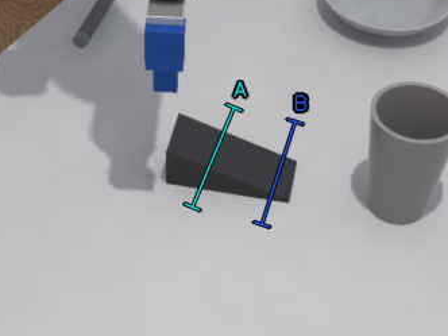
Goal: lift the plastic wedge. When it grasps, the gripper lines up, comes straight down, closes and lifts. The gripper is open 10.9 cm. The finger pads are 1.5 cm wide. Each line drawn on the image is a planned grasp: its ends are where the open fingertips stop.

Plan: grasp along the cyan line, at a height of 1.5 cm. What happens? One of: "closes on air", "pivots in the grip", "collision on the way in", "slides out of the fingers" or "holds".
holds
